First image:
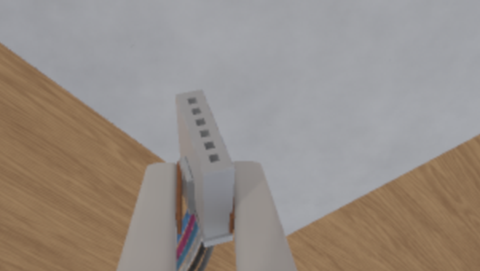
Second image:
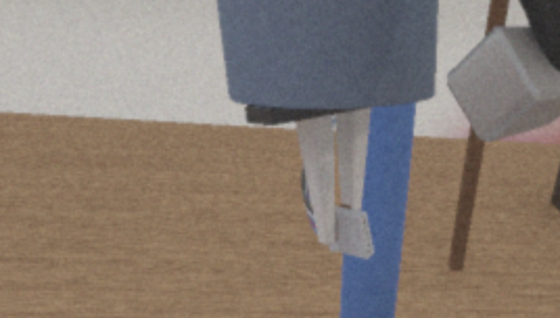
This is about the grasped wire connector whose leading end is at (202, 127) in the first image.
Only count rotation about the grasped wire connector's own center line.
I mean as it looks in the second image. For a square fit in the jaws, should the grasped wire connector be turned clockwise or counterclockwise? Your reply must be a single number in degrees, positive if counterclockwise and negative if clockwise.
-14
